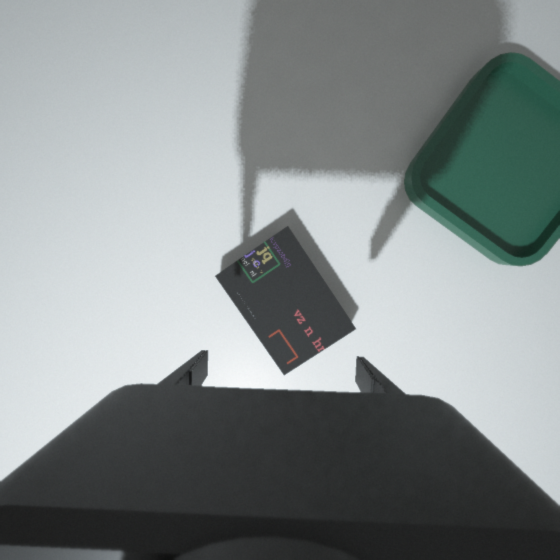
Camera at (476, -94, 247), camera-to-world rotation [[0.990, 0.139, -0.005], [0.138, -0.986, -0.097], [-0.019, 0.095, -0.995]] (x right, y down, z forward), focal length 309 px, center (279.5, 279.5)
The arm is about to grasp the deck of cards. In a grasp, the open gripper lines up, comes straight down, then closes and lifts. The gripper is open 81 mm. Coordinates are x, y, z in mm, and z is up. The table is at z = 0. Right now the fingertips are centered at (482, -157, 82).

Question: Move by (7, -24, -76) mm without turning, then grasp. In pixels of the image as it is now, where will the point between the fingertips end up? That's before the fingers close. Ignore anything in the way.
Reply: (287, 361)

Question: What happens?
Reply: It slips out as the fingers close.

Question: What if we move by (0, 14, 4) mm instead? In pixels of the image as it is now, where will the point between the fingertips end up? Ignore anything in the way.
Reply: (285, 342)
